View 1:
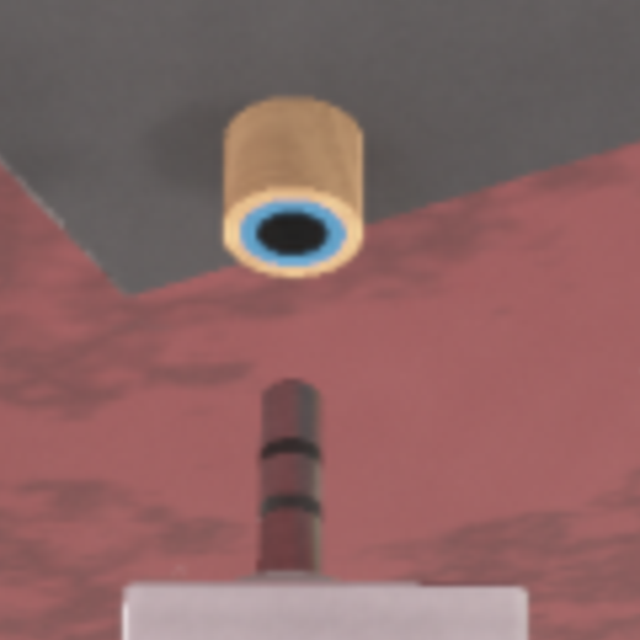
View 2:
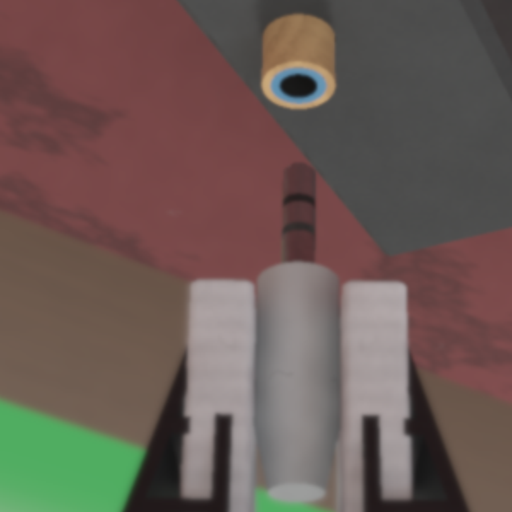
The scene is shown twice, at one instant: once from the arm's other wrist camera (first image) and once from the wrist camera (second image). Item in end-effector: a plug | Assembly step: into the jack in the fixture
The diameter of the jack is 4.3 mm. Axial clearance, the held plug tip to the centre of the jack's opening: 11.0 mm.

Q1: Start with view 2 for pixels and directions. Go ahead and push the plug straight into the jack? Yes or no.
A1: Yes. It's lined up and straight, so push it straight in.
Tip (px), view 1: (292, 391)
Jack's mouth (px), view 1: (292, 233)
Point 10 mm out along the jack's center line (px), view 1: (290, 378)
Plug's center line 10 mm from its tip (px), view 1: (289, 545)
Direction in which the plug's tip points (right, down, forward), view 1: [0.00, -0.92, 0.39]
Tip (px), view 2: (299, 169)
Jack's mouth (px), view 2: (298, 85)
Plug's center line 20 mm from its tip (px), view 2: (297, 335)
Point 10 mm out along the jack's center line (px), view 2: (297, 161)
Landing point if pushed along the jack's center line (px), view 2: (299, 86)
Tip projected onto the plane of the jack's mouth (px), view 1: (294, 231)
